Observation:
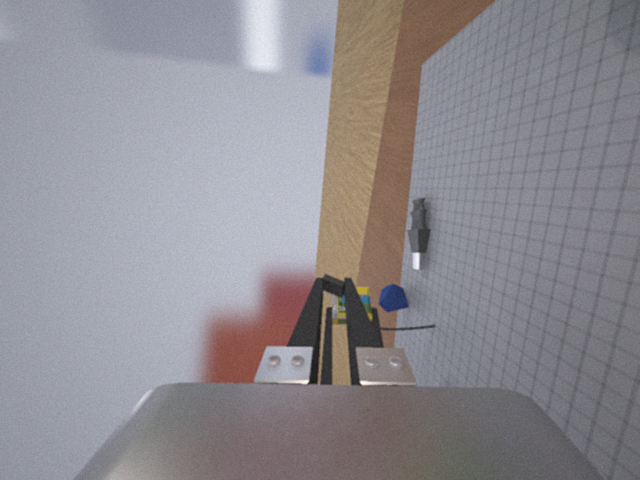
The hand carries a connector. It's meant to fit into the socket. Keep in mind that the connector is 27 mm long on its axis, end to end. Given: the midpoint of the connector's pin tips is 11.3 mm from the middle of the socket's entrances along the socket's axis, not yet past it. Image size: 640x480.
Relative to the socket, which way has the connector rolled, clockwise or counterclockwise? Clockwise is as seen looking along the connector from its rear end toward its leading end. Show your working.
Across its leading end, its midline runs from (326, 294) to (340, 300)
Matched to the socket, that would run from (326, 297) to (341, 297)
So it's rolled about 24° clockwise
So: Clockwise
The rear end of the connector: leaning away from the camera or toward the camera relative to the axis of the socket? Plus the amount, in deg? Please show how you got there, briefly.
If it were straight, the connector would be seen about 25° from end-on
It's seen about 25° from end-on
Its rear end leans 25 - 25 = 0°
So: 0°
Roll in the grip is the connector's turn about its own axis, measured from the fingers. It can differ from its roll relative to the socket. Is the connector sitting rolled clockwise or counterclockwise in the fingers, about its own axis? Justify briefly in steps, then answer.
Across its leading end, its midline runs from (326, 294) to (340, 300)
Square in the fingers, that would run from (326, 297) to (341, 297)
So it's rolled about 24° clockwise
So: Clockwise
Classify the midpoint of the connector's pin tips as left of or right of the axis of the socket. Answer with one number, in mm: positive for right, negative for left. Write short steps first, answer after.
Leading end at (333, 297), socket at (347, 303)
Gap along the axis ≈ 11.3 mm
Pushed straight in, it lands at (333, 303)
Its miss has a component of 13.8 px left
Scale that way ≈ 1.27 px/mm
Offset = 13.8 / 1.27 = 10.9 mm
So: -10.9
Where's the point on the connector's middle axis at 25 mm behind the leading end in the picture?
(333, 281)
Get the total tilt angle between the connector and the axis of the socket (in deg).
0°
